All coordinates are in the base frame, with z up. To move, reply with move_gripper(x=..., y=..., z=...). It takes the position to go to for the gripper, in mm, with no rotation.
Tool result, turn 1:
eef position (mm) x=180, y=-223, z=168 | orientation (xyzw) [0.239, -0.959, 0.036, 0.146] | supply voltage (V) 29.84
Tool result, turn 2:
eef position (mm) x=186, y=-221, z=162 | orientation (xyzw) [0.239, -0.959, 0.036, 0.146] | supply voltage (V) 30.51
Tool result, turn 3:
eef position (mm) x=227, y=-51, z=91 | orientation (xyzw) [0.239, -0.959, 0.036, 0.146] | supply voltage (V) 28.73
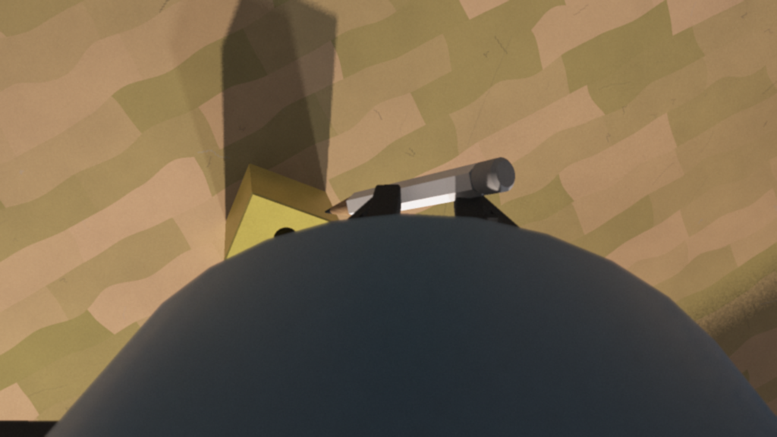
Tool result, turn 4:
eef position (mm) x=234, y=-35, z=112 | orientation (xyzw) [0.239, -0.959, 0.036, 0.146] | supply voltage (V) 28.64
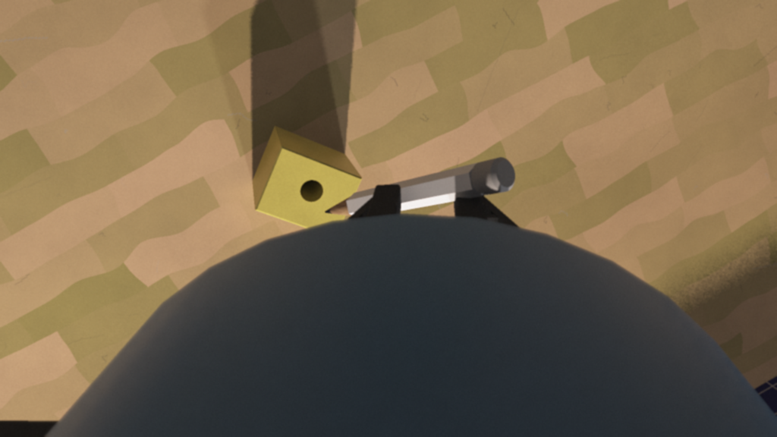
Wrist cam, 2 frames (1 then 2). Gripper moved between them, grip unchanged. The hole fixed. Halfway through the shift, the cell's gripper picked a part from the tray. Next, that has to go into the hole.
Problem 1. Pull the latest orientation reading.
[0.239, -0.959, 0.036, 0.146]
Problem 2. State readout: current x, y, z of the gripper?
x=234, y=-35, z=112
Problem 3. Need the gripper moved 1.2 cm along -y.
move_gripper(x=234, y=-47, z=112)
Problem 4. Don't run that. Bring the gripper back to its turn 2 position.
move_gripper(x=186, y=-221, z=162)
